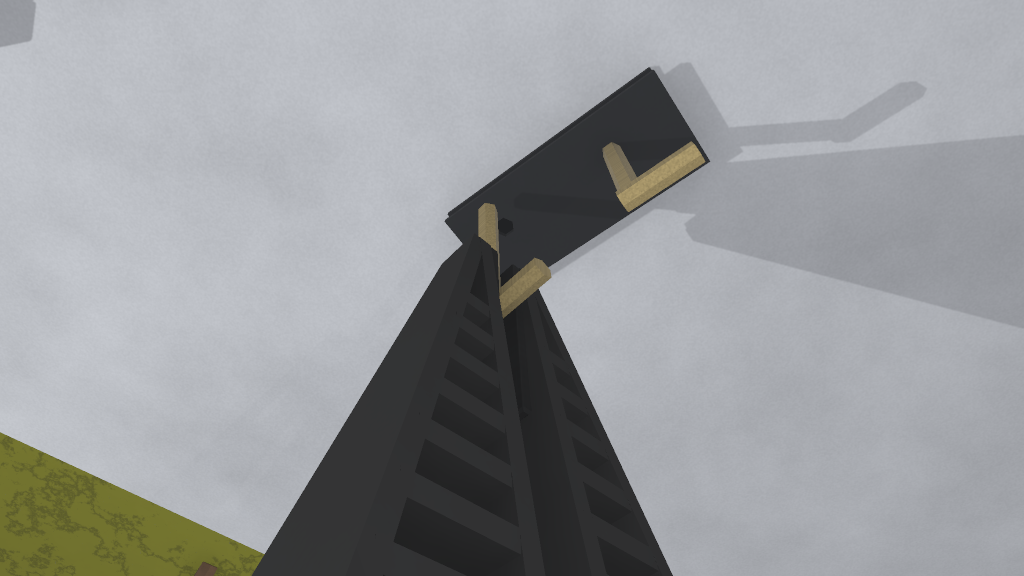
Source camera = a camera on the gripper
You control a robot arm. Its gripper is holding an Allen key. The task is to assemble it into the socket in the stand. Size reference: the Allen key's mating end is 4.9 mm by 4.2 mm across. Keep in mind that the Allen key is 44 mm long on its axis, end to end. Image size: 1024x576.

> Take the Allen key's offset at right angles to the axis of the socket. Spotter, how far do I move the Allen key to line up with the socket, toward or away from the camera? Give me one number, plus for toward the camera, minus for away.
-6.0 mm
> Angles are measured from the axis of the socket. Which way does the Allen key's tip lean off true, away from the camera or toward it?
Toward
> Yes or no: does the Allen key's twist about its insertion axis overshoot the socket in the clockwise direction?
No
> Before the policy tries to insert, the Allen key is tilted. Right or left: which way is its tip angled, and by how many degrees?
Left, 6 degrees
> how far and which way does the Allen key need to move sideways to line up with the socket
4.9 mm right
